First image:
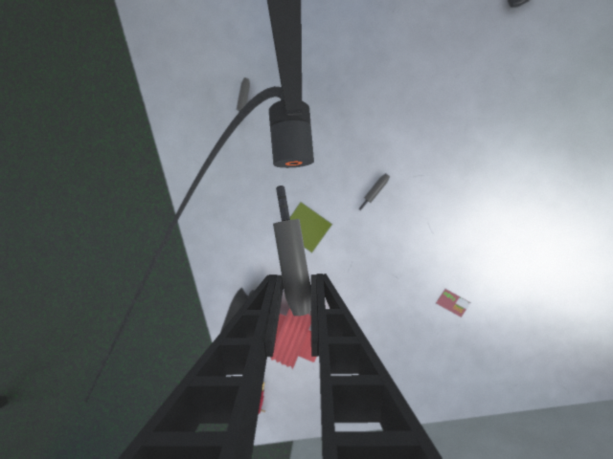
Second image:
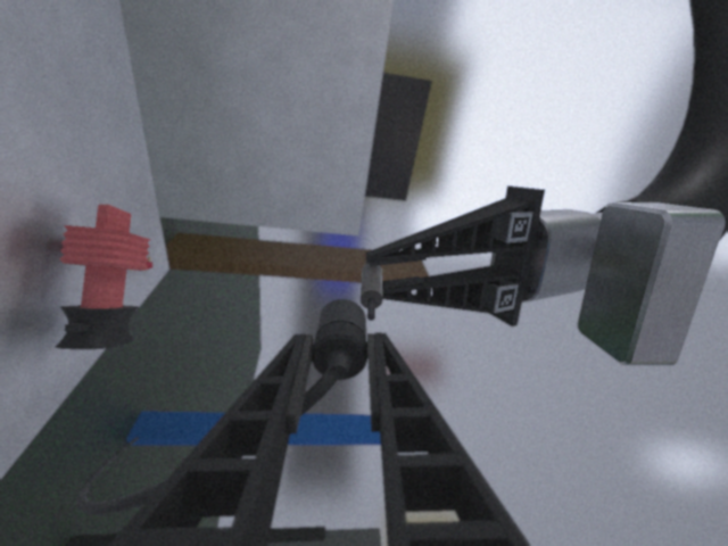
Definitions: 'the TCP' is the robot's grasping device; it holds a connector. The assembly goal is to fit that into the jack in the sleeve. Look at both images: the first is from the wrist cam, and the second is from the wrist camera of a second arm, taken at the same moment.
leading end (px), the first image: (280, 186)
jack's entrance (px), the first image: (293, 163)
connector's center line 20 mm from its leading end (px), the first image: (288, 236)
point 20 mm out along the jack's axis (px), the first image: (297, 209)
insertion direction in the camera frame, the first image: [-0.09, -1.00, -0.01]
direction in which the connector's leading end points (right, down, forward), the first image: [-0.17, -0.98, 0.03]
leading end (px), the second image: (371, 318)
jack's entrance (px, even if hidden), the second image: (342, 319)
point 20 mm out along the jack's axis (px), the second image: (344, 295)
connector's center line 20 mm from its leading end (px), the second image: (371, 293)
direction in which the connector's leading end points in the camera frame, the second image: [-0.03, 0.47, -0.88]
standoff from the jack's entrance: 11 mm
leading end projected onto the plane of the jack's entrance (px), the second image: (372, 332)
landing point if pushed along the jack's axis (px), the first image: (277, 158)
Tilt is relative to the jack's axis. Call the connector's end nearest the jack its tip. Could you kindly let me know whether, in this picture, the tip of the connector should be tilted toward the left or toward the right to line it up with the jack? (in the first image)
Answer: The tip should be tilted toward the right.
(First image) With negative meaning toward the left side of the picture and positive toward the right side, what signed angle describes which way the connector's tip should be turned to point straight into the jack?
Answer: +5°
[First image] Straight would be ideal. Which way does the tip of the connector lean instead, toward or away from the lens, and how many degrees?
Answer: Away from the lens, 3°
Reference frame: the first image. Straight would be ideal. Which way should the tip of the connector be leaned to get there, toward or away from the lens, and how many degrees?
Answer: Toward the lens, 3°
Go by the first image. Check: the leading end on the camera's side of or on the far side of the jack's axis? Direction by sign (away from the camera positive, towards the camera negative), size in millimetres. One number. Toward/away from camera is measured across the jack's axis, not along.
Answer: -11
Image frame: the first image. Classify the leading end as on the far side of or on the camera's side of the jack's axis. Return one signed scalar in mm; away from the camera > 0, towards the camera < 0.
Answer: -11
